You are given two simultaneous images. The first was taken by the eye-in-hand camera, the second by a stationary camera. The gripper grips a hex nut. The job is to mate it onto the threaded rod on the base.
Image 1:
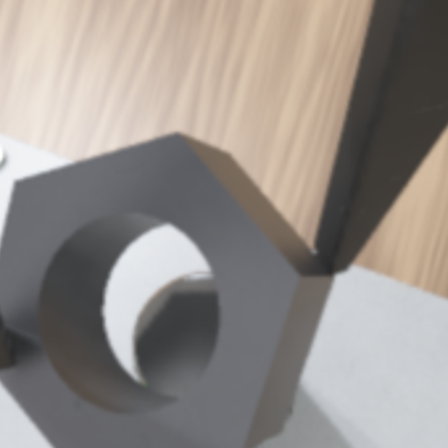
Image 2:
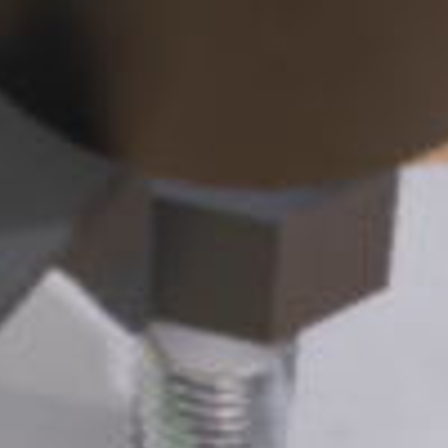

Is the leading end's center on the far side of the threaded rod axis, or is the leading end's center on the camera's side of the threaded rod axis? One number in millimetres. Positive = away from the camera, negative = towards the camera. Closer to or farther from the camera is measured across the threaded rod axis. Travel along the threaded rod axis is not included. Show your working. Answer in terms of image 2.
Image 2: leading end at (233, 255), threaded rod at (218, 308)
Image 1: leading end at (182, 312), threaded rod at (203, 343)
Let g be the gap along the axis, d the offset away from image 2's camera, and s the offset to the right in image 2
s ≈ 1.6 mm
In image 2 it looks 7.6 mm out along the axis: 0.58 g + 0.81 d = 7.6
In image 1 it looks -0.1 mm across the axis (right is positive): -0.93 d - 0.37 s = -0.1
Solving: g = 13.8 mm, d = -0.5 mm
Final answer: -0.5
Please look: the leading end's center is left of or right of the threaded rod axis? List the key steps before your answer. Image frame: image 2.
Leading end at (233, 255), threaded rod at (218, 308)
Gap along the axis ≈ 13.8 mm
Pushed straight on, it lands at (229, 312)
Its miss has a component of 11.1 px right
Scale that way ≈ 7.06 px/mm
Offset = 11.1 / 7.06 = 1.6 mm
Final answer: Right
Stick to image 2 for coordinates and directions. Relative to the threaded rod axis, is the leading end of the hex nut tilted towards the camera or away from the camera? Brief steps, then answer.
If it were straight, the hex nut would be seen about 36° from end-on
It's seen about 55° from end-on
Its top leans 55 - 36 = 19° away from the camera, so its leading end points towards the camera
Final answer: Towards
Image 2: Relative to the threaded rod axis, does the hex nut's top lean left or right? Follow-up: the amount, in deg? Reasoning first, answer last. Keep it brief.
Leading end at (233, 255)
10 mm back along its center line: (238, 194)
If it were straight, that would be at (237, 211)
The difference has a component of 0.0 px right
At about 7.35 px/mm, that's 0.0 / 7.35 = 0.0 mm
Its top leans asin(0.0 / 10) = 0° that way
Final answer: 0 degrees
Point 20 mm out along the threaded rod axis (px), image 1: (182, 310)
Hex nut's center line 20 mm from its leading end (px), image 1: (127, 315)
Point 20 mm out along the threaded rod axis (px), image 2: (224, 224)
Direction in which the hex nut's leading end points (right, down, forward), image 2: [-0.05, 0.78, 0.62]
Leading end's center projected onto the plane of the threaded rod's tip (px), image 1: (197, 334)
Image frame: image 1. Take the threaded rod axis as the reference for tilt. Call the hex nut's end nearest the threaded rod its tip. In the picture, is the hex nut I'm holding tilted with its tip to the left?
No
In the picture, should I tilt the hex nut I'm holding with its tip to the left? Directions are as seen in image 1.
Yes
